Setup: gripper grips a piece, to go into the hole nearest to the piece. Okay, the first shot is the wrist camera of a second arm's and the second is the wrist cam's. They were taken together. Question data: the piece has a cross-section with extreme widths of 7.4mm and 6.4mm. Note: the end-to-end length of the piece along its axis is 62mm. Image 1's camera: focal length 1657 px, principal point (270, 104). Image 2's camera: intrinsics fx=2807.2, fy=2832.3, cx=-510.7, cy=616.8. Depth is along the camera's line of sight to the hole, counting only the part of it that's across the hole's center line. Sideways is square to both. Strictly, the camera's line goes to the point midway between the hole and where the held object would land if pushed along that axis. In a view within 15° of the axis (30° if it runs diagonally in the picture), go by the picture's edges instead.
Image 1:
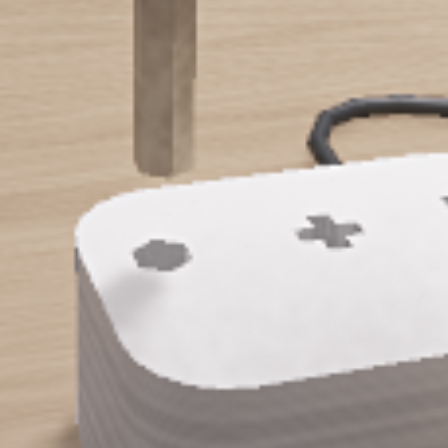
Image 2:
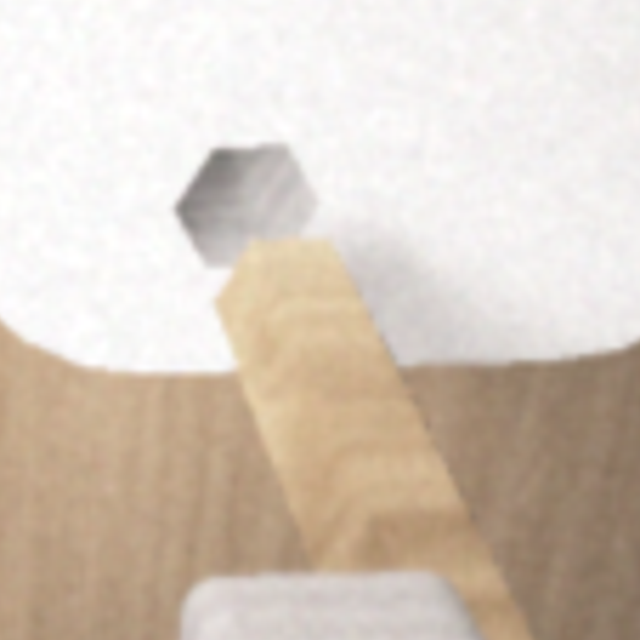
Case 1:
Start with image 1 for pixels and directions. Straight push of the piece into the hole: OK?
Yes. It's lined up and straight, so guide it straight in.

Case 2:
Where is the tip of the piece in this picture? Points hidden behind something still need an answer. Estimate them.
(163, 164)

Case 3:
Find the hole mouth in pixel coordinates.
(162, 255)

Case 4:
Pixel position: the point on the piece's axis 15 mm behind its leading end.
(164, 48)

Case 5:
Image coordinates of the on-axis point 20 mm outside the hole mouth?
(164, 108)

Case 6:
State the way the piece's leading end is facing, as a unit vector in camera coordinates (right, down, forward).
[-0.04, 0.90, 0.44]

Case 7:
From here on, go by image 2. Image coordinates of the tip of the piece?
(286, 299)

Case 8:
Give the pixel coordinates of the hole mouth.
(246, 206)

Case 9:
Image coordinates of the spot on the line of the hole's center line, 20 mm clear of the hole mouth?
(315, 360)

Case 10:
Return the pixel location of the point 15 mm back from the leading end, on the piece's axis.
(345, 430)

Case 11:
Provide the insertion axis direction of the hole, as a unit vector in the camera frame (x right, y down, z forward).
[0.07, -0.49, 0.87]

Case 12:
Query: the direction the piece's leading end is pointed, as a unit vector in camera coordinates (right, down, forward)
[0.07, -0.49, 0.87]

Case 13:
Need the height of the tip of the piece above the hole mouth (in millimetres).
12.5

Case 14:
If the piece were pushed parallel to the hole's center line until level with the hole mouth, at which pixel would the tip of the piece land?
(245, 206)

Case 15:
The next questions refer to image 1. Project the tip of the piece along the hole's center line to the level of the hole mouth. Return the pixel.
(161, 255)

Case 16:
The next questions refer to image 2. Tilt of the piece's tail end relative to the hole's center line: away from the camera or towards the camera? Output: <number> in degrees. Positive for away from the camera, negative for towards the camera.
0

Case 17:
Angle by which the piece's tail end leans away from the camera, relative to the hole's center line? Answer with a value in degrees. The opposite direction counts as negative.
0
